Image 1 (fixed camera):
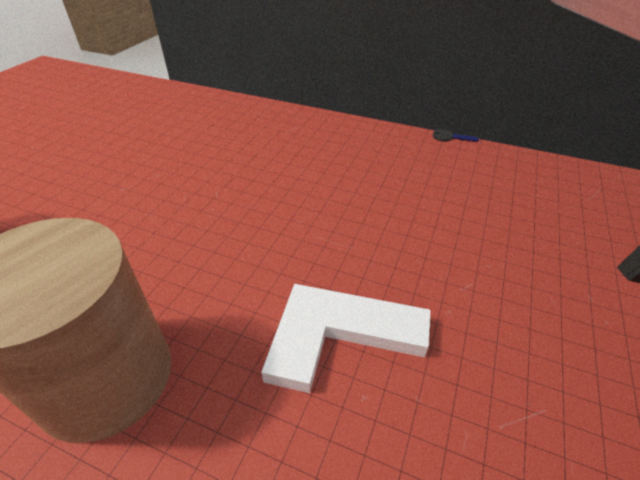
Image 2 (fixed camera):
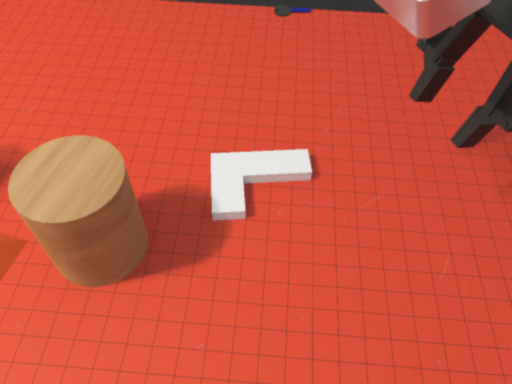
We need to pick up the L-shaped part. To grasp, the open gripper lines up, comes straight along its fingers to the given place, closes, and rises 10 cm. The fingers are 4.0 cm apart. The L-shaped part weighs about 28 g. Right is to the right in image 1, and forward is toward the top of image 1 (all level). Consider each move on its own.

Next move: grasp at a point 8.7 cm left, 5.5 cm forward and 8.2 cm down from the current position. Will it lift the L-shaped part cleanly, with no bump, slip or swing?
No.

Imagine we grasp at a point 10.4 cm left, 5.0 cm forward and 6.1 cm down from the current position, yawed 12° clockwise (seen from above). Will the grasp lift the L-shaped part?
Yes.

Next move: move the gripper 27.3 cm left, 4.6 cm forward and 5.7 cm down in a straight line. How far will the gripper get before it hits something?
About 21.9 cm

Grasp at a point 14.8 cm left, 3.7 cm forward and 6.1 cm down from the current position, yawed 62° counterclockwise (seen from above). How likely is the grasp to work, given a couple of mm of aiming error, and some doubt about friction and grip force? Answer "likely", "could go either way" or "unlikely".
could go either way

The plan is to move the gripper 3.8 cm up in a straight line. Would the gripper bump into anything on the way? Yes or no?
No

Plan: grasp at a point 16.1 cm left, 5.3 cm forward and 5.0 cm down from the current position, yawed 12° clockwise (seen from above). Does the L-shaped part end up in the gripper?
No

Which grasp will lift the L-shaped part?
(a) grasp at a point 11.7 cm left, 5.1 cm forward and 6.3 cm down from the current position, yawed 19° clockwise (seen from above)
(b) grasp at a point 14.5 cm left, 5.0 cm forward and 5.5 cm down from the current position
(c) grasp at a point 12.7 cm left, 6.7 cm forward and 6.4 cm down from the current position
(a)

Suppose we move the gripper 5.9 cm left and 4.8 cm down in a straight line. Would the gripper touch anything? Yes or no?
No
